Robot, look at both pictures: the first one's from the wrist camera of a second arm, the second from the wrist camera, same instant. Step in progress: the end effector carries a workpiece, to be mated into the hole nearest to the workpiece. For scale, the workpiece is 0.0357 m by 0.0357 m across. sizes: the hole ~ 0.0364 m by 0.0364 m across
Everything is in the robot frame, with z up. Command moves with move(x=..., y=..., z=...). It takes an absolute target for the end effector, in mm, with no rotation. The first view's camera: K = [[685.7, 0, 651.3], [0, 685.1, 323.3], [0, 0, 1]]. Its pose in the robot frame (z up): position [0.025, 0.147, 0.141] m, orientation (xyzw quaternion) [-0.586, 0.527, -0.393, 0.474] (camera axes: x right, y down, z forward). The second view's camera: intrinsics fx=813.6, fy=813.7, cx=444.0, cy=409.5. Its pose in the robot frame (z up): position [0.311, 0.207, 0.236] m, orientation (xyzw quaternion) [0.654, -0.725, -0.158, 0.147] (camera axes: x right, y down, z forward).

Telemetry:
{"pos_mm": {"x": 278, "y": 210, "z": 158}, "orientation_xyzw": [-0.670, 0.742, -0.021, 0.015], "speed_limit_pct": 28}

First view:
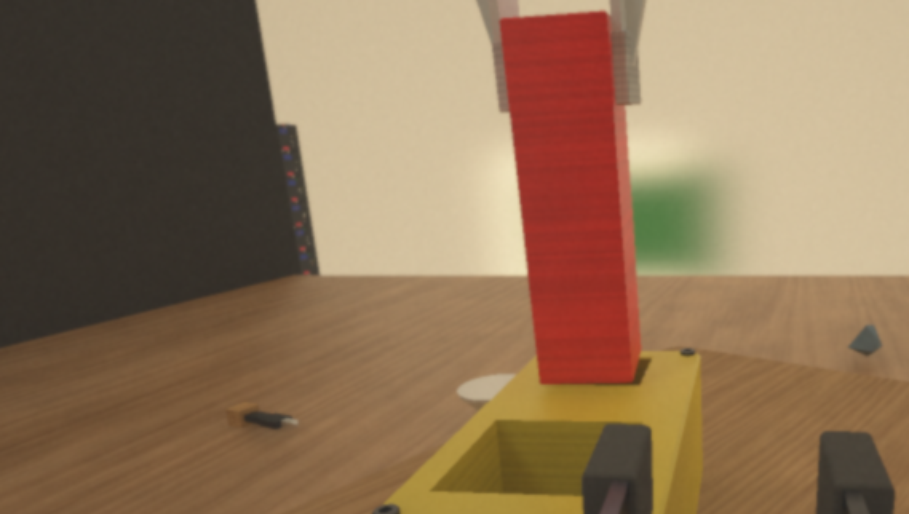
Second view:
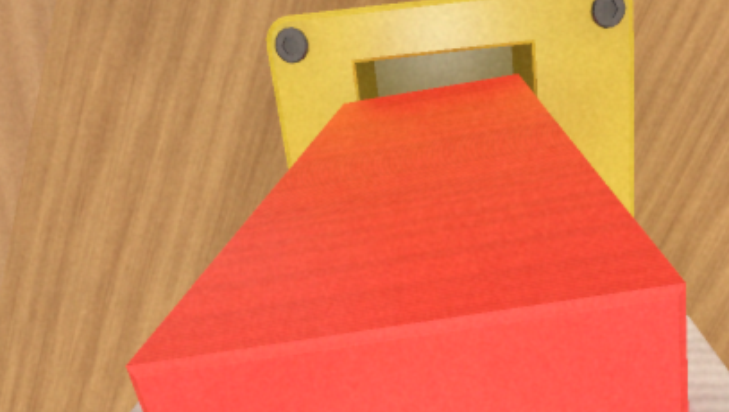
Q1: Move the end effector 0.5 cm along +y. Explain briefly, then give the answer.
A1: Now at {"x": 278, "y": 210, "z": 158}
Move by {"x": 0, "y": 5, "z": 0}
x: 278 + 0 = 278
y: 210 + 5 = 215
z: 158 + 0 = 158
=> move(x=278, y=215, z=158)

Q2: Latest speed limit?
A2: 28%
